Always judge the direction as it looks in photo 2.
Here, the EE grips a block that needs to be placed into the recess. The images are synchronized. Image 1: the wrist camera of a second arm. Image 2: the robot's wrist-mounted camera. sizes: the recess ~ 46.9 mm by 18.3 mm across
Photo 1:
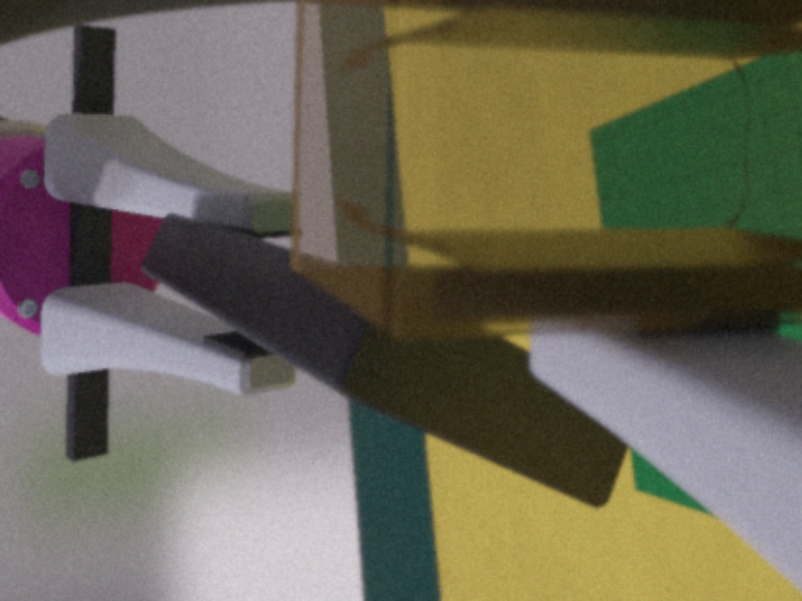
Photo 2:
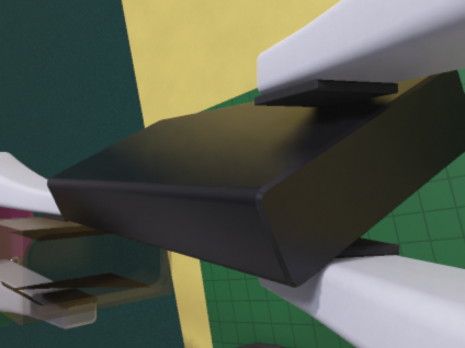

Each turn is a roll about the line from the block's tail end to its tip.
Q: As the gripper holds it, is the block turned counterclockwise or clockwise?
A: counterclockwise
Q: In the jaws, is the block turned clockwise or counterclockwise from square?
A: counterclockwise
